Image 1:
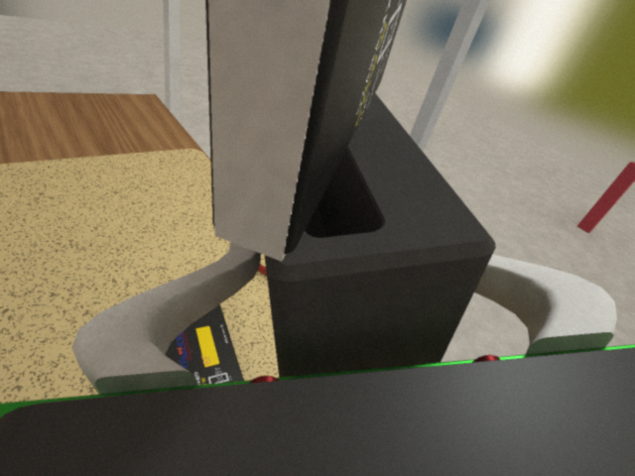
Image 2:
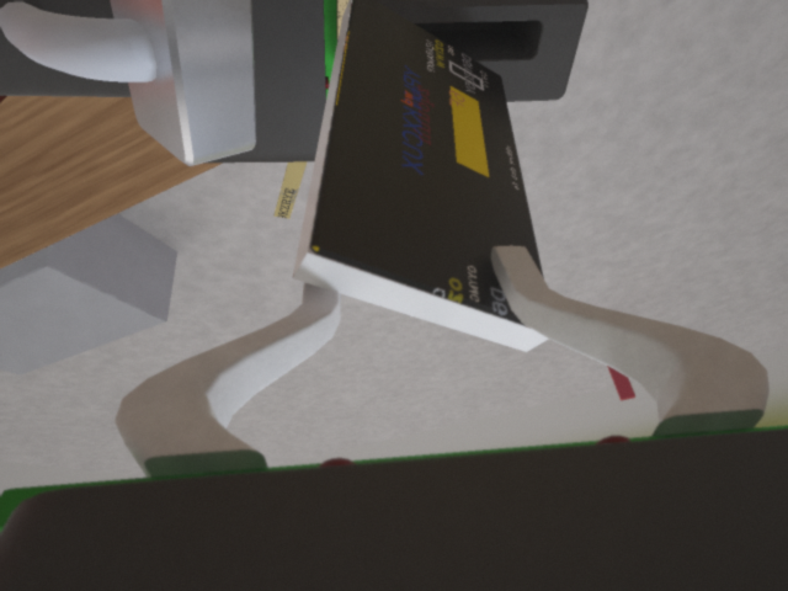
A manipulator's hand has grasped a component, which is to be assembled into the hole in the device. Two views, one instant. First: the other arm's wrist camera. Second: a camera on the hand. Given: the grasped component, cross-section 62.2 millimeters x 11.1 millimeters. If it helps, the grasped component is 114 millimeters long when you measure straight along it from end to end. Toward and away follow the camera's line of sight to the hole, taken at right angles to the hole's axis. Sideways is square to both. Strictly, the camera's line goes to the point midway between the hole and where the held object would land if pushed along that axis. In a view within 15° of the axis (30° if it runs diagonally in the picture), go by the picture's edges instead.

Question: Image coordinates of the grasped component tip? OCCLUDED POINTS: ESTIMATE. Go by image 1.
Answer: [321, 135]
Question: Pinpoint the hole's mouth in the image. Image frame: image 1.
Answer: [312, 139]
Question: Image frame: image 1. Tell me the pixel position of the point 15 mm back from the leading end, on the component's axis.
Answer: [340, 50]
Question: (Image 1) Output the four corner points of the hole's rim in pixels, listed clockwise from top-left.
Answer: [270, 88], [315, 86], [386, 228], [306, 237]
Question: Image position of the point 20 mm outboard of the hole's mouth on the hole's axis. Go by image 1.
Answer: [312, 40]
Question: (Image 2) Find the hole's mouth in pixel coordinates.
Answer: [456, 42]
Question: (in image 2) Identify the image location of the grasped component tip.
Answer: [426, 48]
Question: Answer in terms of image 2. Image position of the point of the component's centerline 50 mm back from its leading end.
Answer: [429, 132]
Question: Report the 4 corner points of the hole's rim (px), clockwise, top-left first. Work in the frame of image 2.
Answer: [371, 24], [544, 20], [535, 58], [372, 63]
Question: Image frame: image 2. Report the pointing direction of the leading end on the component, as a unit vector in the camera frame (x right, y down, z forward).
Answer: [0.02, -0.82, 0.57]
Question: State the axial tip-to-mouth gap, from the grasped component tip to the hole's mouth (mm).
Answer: 7.3 mm
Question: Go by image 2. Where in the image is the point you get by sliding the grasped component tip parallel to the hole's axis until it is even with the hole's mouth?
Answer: [423, 41]
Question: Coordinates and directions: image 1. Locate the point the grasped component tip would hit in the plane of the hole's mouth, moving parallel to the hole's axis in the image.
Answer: [320, 169]
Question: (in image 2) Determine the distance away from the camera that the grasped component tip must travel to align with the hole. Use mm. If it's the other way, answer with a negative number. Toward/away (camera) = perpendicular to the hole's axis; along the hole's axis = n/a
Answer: 6.9
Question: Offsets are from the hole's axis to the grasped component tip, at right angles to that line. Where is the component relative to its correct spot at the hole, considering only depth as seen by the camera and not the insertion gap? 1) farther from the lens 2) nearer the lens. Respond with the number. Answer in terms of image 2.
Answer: 2
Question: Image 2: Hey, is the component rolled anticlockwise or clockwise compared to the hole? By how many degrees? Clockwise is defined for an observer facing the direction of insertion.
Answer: clockwise, 28.1 degrees
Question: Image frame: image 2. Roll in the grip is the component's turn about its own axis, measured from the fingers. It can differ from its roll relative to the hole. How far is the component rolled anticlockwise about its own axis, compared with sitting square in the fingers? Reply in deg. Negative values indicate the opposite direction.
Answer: -27.6
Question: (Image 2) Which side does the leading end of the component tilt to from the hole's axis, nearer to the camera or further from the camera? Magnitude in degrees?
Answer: nearer, 4.6 degrees
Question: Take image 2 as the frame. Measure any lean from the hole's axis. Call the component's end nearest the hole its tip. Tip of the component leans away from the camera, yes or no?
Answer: No
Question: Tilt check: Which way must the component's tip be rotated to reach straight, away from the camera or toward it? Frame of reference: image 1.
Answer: The tip must be rotated 4.4° toward the camera.
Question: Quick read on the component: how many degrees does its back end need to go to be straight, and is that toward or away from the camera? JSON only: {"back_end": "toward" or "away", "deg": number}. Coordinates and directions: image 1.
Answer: {"back_end": "away", "deg": 4.4}
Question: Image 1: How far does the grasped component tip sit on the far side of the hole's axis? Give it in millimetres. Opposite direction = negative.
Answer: -12.6
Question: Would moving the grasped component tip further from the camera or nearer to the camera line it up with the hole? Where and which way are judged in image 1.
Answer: further
